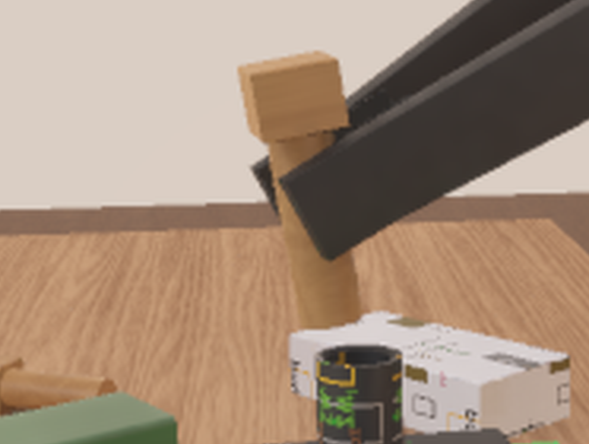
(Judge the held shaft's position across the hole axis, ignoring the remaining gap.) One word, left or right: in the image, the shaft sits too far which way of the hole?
left
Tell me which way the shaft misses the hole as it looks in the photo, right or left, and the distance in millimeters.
Left, 6.4 millimeters
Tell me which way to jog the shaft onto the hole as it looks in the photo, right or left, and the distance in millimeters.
Right, 6.4 millimeters
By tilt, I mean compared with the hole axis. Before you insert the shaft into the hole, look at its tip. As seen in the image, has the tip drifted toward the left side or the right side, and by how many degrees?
The right side, 8 degrees
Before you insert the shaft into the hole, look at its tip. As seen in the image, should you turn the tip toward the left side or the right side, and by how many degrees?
The left side, 8 degrees
